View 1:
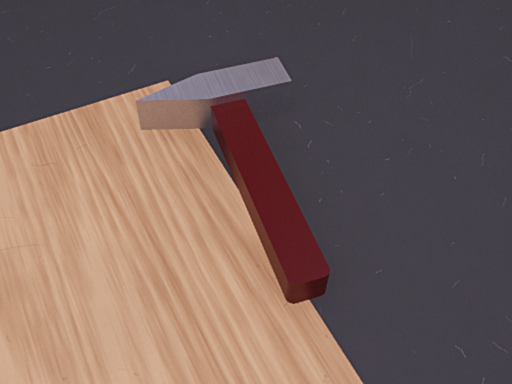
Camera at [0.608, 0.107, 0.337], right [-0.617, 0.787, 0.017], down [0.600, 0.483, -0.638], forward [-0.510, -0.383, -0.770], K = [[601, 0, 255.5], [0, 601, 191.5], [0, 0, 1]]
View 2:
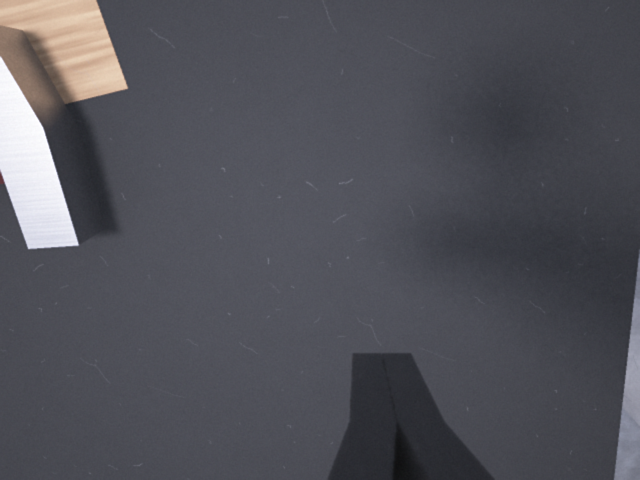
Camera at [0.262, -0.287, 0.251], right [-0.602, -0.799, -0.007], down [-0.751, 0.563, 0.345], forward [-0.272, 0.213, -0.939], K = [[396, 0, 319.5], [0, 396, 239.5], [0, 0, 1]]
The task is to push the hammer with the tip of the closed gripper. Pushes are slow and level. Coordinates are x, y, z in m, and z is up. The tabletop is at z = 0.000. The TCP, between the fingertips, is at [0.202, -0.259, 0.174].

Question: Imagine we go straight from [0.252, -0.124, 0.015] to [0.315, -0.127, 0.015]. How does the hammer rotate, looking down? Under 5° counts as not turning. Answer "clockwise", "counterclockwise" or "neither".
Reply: clockwise
